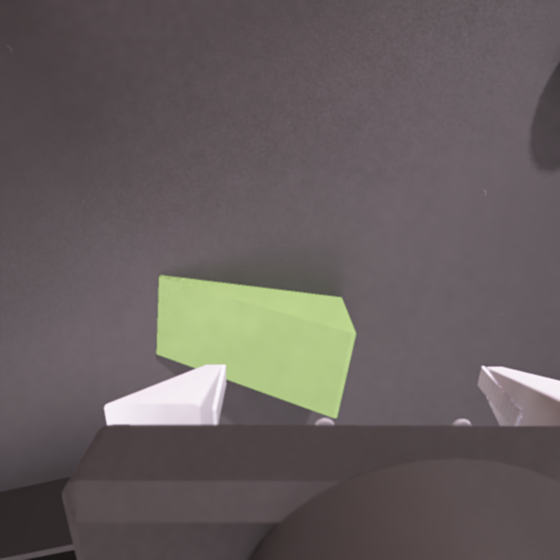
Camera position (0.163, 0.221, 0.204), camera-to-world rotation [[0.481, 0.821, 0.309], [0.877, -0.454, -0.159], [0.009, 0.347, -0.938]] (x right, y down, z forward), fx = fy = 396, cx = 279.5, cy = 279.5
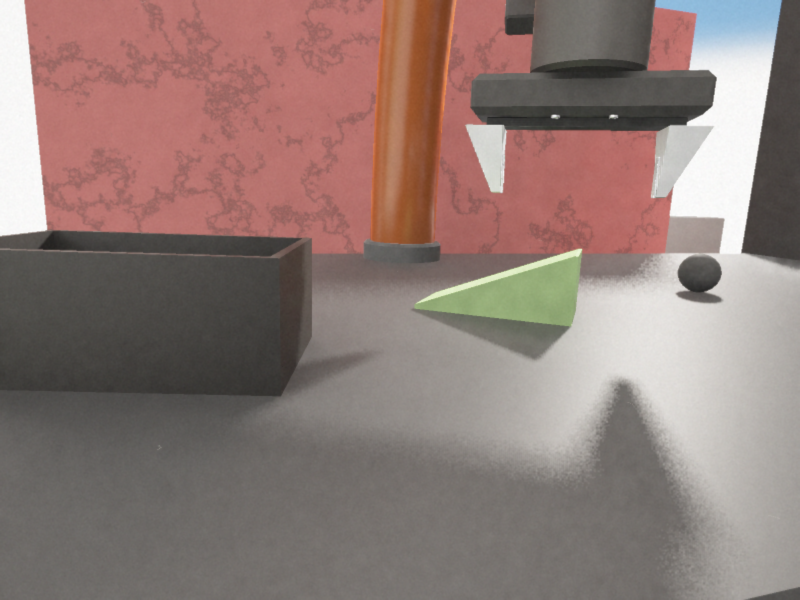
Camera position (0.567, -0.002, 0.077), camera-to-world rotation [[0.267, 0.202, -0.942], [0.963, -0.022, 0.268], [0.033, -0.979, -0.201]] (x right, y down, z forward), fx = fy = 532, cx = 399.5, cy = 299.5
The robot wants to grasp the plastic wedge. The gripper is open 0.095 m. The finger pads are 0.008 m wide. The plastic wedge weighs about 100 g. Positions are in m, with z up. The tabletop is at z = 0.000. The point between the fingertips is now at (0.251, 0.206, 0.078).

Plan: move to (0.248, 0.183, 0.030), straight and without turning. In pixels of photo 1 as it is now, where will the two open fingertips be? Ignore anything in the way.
(195, 332) and (387, 333)

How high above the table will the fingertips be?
0.030 m

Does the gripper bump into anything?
No.

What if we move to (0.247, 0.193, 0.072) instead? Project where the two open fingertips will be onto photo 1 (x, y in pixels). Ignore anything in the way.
(196, 371) and (438, 372)

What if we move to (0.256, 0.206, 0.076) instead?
(232, 380) and (481, 382)

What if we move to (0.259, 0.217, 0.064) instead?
(265, 357) and (496, 358)

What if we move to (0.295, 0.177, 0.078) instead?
(223, 480) and (449, 481)

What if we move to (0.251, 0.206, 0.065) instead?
(229, 356) and (463, 357)

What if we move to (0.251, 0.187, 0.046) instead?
(199, 351) and (407, 352)

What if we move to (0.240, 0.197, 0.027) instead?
(210, 304) and (404, 306)

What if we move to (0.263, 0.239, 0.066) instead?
(316, 345) and (554, 346)
